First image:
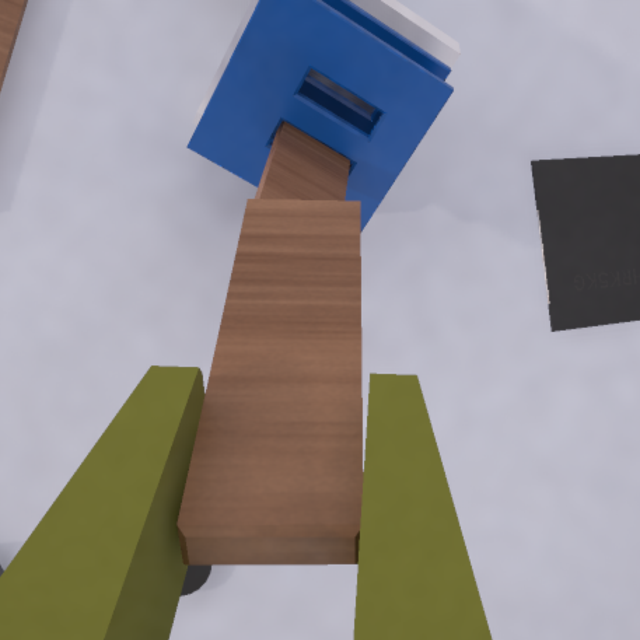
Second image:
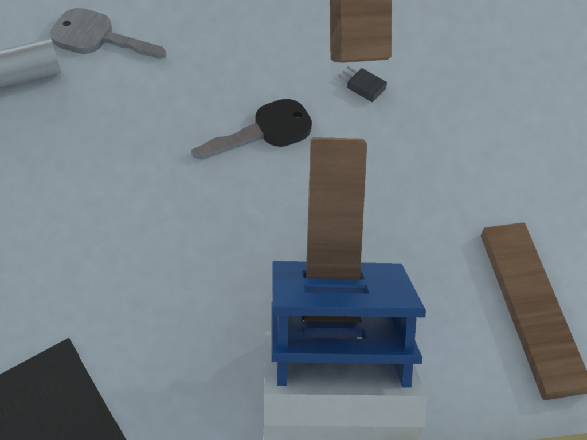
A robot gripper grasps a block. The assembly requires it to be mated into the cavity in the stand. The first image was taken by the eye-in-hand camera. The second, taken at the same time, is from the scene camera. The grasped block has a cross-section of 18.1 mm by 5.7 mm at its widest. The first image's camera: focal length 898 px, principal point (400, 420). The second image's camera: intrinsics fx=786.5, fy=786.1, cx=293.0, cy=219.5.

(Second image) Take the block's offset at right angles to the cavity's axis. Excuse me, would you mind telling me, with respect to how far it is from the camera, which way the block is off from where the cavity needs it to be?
Too near the camera

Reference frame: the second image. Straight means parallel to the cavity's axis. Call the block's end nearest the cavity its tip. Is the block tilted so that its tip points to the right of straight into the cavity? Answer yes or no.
yes

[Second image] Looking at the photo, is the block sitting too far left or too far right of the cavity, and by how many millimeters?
Too far right, 4.4 mm
